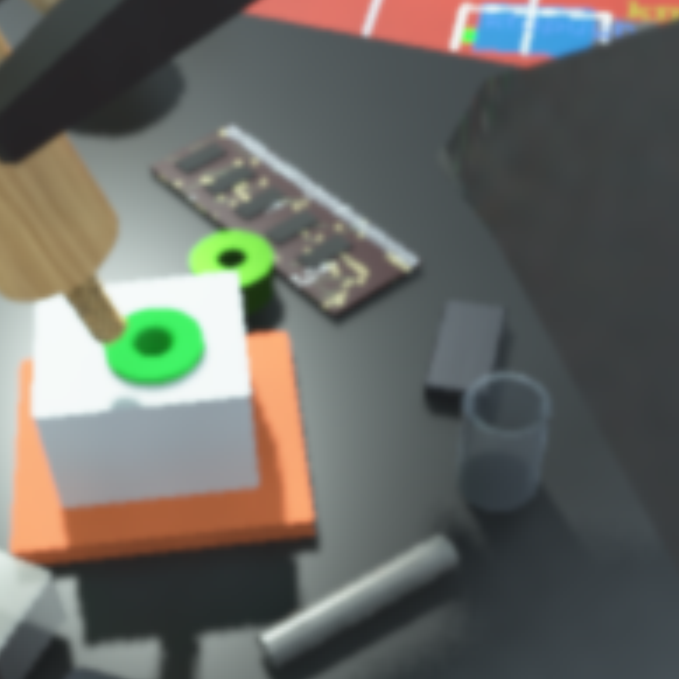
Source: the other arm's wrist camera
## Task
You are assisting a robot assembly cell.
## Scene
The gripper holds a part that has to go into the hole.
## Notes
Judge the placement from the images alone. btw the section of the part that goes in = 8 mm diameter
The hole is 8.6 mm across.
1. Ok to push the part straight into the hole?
Not yet. Swing the part's back end 16.8 degrees right, pivoting on its tip. Move the part 8.3 mm right and 4.6 mm away from the camera. Then slide it straight in.
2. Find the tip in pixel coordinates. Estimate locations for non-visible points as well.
x=110, y=331
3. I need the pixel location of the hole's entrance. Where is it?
x=153, y=340
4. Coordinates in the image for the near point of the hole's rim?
x=156, y=354
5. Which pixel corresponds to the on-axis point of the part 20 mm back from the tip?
x=64, y=262
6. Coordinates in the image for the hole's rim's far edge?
x=150, y=327
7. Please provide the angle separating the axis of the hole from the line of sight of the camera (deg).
46.9
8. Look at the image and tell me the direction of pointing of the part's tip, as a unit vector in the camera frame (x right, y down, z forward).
[0.34, 0.53, 0.78]
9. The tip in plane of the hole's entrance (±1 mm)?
No
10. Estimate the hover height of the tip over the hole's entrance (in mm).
9.2
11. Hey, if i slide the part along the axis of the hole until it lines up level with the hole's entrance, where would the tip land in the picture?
x=117, y=363
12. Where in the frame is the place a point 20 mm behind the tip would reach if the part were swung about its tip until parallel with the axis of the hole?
x=93, y=253
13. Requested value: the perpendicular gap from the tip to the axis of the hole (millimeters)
9.5
